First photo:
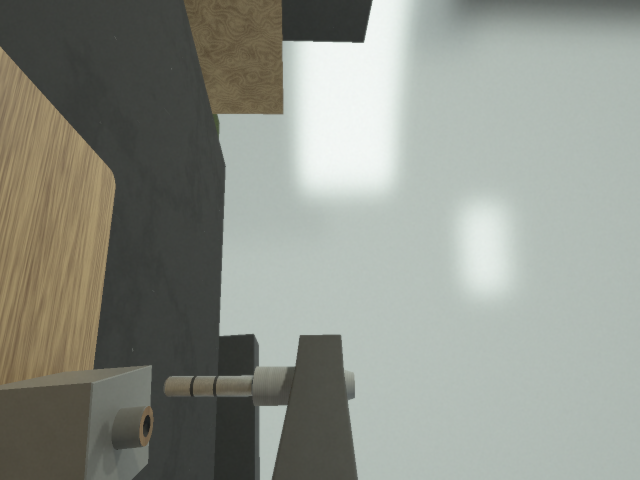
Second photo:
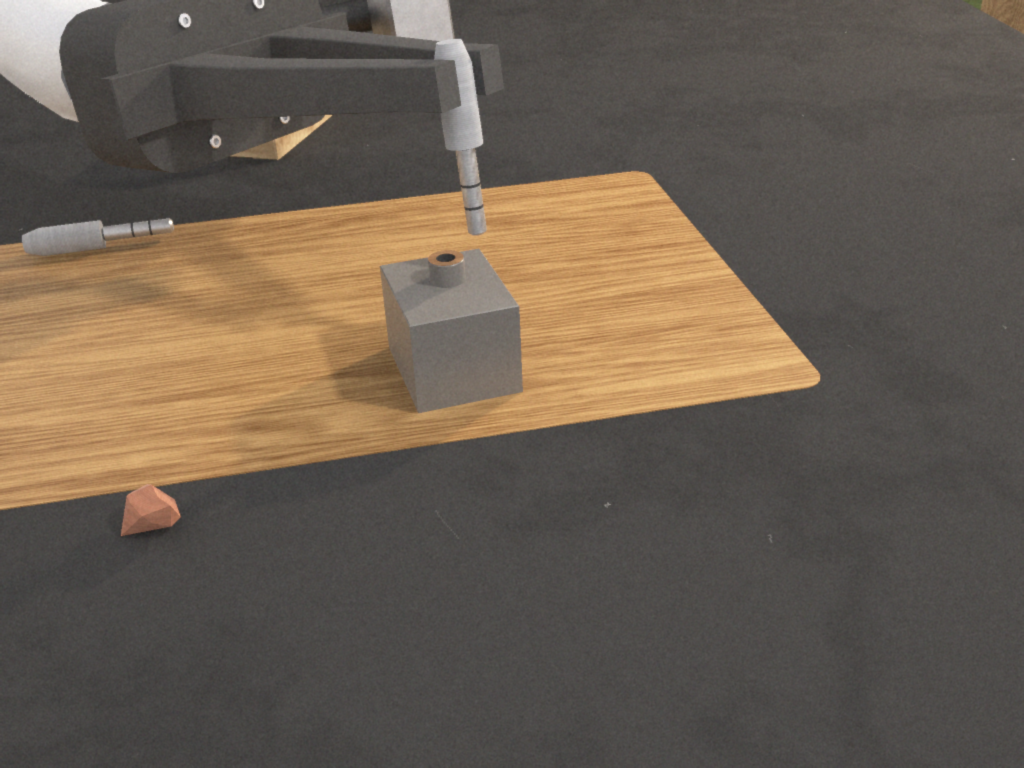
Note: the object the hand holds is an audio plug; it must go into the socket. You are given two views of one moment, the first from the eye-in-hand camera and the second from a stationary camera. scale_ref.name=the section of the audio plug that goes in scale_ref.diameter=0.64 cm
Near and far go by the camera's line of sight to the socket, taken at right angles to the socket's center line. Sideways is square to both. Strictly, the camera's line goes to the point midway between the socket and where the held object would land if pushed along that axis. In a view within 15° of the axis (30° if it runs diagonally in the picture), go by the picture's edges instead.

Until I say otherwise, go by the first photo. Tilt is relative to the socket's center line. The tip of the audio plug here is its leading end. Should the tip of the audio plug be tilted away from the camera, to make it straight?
No
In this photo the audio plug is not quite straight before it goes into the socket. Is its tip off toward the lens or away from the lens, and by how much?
Away from the lens, 6°
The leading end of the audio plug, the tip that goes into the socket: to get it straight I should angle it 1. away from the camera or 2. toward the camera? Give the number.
2
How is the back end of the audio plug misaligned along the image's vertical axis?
Tilted down
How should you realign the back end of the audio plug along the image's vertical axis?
Tilt it up
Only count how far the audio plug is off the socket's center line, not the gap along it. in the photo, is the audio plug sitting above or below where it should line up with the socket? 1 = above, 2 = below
1
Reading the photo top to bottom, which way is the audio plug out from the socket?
Toward the top
